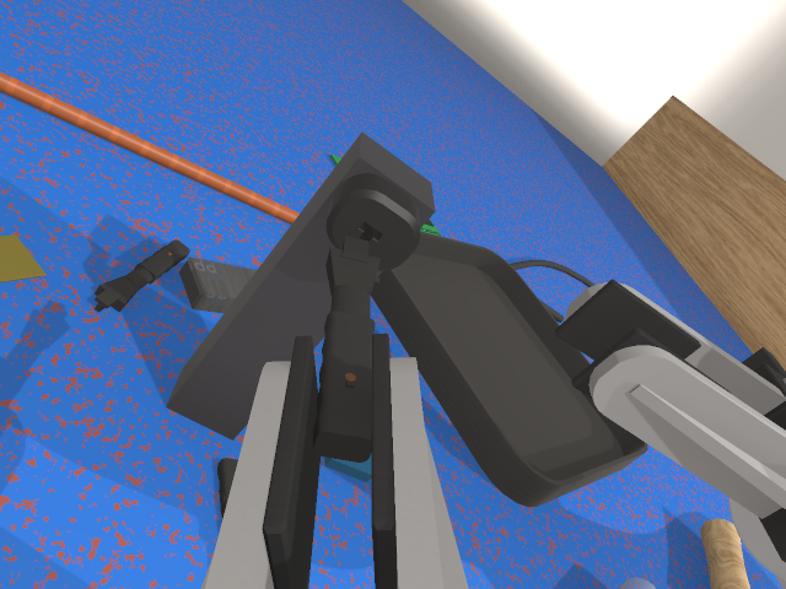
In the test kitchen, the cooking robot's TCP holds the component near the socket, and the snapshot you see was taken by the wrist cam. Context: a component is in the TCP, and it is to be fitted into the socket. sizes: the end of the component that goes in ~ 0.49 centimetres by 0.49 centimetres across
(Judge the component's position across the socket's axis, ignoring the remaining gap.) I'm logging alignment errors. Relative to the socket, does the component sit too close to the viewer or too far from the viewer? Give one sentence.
It sits too close to the viewer.
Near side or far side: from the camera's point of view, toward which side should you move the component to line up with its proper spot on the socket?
Far side
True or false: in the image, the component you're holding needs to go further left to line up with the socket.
False
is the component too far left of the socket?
yes
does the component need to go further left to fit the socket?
no
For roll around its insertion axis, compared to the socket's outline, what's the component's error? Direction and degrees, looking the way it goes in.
Counterclockwise 22°
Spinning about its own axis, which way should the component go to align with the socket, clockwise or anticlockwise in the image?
It should go clockwise.
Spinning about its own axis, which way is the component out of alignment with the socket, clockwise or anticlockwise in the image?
It's out anticlockwise.
